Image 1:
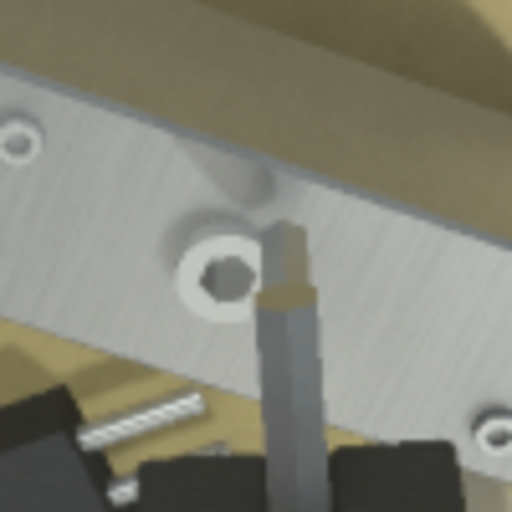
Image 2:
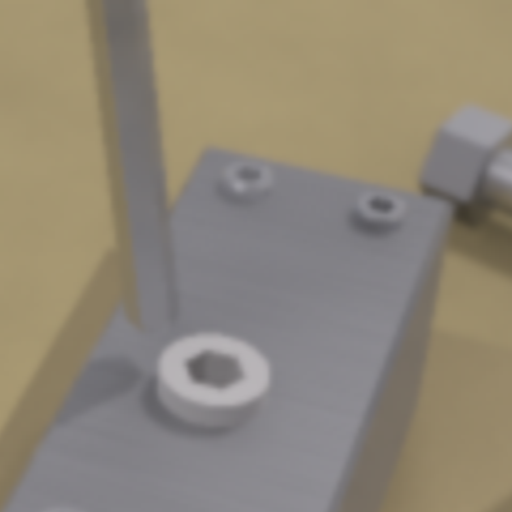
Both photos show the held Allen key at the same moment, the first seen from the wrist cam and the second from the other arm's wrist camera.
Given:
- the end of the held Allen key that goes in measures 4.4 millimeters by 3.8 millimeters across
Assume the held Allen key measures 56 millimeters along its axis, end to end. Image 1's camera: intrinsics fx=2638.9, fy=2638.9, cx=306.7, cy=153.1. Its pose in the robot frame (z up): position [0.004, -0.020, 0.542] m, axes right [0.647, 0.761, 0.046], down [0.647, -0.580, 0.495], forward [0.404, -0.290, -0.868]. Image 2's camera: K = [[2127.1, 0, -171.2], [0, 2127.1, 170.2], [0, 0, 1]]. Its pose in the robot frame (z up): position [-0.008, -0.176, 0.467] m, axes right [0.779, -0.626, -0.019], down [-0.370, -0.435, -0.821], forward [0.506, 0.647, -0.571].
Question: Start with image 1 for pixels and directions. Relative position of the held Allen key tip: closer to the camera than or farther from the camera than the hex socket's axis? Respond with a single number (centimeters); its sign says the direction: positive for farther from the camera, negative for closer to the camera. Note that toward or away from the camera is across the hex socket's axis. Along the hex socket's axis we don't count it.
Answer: -0.4

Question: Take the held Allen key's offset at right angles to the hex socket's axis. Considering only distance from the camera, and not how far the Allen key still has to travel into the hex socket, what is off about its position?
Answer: It is too close to the camera

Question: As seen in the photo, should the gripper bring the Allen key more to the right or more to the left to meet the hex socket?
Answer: It should bring it more to the left.

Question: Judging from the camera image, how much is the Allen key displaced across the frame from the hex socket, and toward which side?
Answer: 5 mm toward the right

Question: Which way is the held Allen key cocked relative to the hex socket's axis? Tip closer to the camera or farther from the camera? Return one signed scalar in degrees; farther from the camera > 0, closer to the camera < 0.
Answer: 9

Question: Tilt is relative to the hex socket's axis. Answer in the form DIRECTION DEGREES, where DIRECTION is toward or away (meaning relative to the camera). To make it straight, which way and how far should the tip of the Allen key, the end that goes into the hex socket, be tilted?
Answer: toward 9
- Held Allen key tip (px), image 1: (283, 241)
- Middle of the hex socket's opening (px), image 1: (227, 279)
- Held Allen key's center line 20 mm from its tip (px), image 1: (290, 345)
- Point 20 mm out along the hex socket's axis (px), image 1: (233, 420)
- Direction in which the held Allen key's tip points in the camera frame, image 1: [-0.03, -0.35, 0.93]
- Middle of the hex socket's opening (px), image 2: (214, 369)
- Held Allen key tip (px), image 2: (153, 318)
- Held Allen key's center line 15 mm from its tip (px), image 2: (135, 166)
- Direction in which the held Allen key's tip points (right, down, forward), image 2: [0.18, 0.80, 0.57]
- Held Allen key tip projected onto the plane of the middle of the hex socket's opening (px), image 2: (152, 332)
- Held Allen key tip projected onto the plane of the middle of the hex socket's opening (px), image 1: (283, 232)
